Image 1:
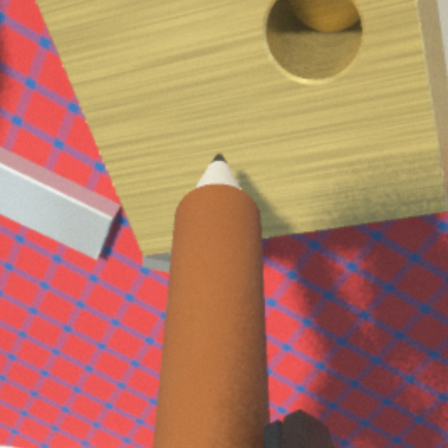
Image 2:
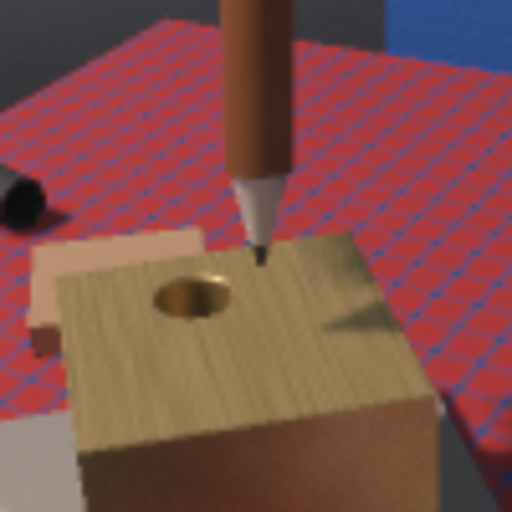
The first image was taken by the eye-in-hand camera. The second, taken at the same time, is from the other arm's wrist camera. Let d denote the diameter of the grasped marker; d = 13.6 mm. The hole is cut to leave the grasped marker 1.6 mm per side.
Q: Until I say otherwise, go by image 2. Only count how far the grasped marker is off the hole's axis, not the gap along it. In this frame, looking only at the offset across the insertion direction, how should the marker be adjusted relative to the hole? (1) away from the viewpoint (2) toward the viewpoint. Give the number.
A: 1

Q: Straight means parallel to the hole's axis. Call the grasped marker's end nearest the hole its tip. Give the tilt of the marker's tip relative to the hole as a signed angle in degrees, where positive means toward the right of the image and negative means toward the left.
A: -3°

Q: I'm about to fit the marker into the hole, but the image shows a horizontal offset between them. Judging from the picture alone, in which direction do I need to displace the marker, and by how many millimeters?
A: Left, 14 mm.

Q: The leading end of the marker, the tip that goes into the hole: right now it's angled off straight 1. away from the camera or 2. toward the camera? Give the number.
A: 2

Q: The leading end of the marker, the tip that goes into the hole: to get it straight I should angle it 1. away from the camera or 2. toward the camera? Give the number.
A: 1
